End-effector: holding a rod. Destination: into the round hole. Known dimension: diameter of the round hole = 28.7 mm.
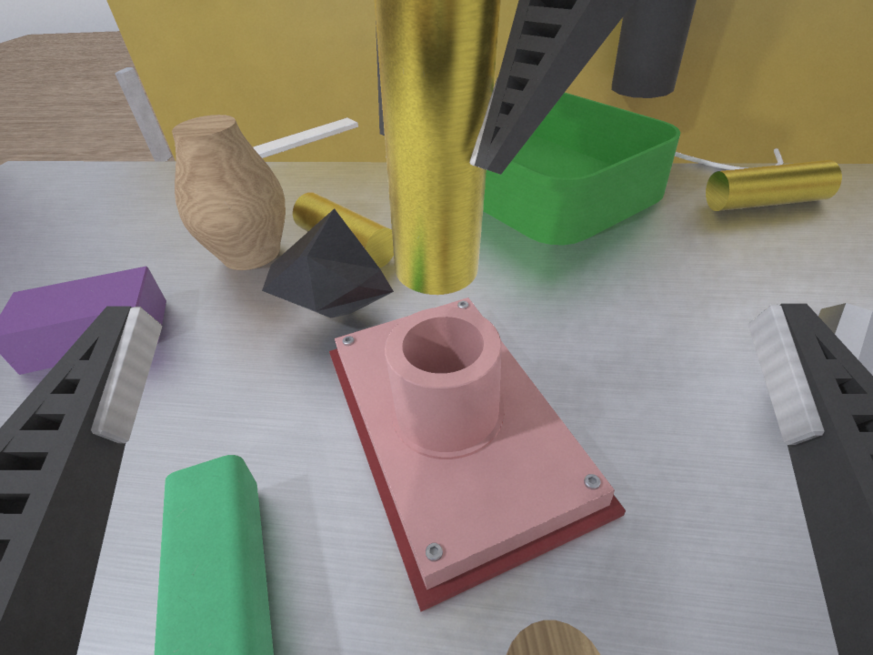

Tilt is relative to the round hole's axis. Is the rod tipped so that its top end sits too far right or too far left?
right
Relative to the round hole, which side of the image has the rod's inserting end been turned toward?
Left
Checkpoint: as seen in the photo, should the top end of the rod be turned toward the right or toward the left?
left
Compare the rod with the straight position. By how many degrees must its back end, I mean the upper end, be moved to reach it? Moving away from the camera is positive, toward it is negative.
+5.0°
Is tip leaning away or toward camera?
away
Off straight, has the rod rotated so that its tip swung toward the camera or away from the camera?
Away from the camera
